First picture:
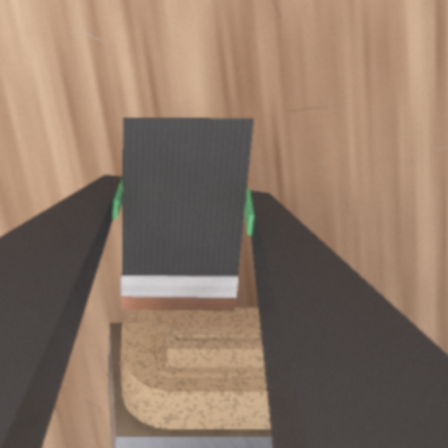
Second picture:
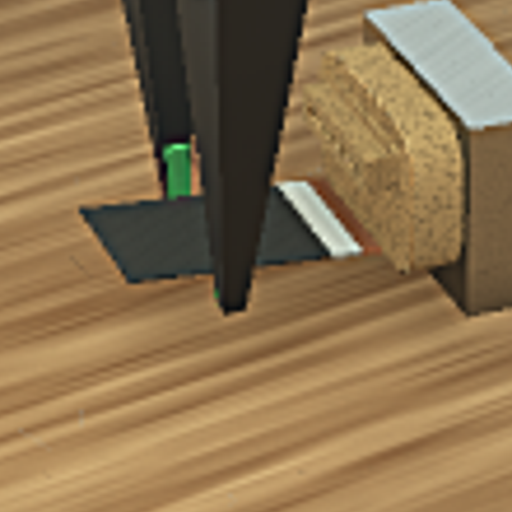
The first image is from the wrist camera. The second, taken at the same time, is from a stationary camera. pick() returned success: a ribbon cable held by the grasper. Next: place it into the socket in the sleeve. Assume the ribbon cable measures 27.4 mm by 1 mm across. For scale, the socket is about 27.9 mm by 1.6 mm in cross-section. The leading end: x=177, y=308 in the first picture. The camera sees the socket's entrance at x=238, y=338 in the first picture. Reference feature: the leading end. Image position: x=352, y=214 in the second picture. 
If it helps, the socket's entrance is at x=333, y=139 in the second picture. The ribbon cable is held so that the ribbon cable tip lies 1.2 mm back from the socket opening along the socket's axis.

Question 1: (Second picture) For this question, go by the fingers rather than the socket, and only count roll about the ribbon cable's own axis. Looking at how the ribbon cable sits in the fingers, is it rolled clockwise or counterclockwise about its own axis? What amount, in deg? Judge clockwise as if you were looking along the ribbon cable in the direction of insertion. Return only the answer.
counterclockwise, 7.6°
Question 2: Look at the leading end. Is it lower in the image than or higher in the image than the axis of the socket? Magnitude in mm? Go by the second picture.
lower, 15 mm
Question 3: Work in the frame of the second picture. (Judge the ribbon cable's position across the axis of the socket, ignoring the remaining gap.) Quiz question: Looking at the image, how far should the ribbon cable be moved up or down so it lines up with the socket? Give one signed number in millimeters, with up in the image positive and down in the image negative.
+15 mm
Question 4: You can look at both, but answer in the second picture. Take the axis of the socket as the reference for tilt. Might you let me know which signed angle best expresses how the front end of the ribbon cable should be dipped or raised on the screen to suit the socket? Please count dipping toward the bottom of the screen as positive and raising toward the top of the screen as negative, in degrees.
-3.4°
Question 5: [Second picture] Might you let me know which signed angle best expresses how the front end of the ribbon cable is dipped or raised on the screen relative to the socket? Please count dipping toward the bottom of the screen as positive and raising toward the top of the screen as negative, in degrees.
+3.4°
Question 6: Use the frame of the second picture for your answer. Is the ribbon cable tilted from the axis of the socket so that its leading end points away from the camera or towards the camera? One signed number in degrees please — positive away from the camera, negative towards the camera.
4.6
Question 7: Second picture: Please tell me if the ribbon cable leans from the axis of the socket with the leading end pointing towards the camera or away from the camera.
away
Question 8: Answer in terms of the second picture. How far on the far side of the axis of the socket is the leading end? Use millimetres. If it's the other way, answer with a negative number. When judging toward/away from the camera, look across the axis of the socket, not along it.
-6
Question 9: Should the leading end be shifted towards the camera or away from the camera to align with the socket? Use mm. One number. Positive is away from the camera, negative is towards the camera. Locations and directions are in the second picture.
6
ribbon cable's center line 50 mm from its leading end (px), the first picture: x=187, y=121
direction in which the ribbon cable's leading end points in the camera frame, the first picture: [0.00, 0.90, 0.43]
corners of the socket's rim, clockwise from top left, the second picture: x=307, y=105, x=359, y=167, x=359, y=174, x=307, y=112
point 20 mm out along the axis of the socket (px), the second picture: x=236, y=157
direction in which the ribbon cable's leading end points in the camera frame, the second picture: [0.91, -0.17, 0.39]
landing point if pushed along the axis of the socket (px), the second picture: x=357, y=213
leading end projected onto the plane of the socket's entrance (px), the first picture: x=177, y=312
